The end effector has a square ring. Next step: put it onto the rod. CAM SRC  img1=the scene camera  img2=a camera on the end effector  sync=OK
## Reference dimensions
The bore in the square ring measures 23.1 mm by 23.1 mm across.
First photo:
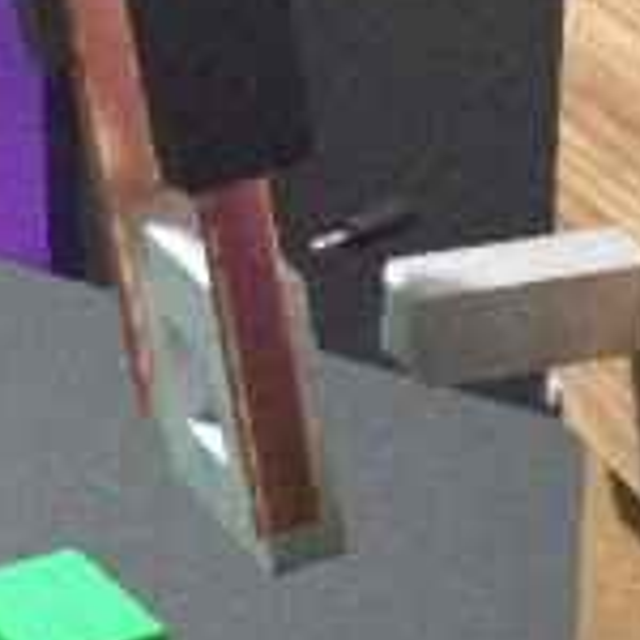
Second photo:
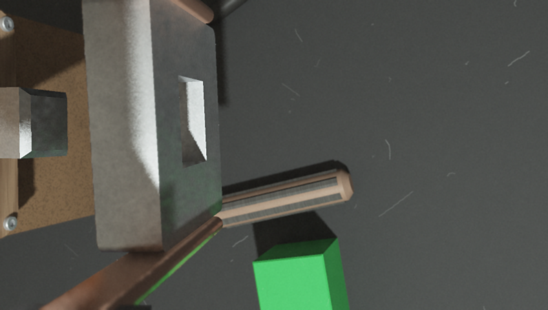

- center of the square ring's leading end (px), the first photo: [269, 364]
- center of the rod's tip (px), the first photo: [397, 325]
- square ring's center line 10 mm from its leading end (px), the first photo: [220, 379]
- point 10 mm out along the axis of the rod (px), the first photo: [348, 333]
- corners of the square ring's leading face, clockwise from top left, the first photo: [190, 178], [304, 276], [350, 557], [238, 441]
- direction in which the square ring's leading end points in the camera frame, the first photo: [0.93, -0.31, 0.17]
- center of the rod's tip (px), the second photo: [50, 123]
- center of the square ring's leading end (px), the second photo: [139, 123]
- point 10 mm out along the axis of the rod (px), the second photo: [80, 123]
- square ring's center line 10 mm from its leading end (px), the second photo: [174, 122]
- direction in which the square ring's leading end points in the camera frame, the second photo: [-0.99, 0.03, 0.14]
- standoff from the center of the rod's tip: 26 mm
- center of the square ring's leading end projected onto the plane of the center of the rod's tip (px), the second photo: [59, 123]
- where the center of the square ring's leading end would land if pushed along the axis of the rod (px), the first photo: [397, 344]
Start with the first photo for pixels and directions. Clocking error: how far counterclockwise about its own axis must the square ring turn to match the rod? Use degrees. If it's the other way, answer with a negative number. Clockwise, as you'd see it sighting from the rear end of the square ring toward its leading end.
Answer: -2
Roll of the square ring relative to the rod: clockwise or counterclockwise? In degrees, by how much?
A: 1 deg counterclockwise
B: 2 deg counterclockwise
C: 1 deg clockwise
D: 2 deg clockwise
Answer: B
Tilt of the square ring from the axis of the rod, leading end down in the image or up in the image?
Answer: up
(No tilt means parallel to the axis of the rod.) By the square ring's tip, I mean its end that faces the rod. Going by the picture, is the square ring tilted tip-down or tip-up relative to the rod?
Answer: tip-up
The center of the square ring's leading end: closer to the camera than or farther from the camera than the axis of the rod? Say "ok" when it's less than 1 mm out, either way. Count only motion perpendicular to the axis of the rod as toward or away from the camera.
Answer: farther
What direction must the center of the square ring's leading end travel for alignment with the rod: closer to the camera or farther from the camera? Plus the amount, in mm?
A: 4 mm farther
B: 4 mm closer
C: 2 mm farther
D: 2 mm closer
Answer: D
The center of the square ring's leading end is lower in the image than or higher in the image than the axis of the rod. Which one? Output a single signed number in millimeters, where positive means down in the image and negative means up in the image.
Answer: 3
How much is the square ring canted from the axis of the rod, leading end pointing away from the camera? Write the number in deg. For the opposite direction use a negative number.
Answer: -2
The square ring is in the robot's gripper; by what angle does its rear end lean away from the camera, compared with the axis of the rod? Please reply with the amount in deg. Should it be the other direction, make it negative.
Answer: 2
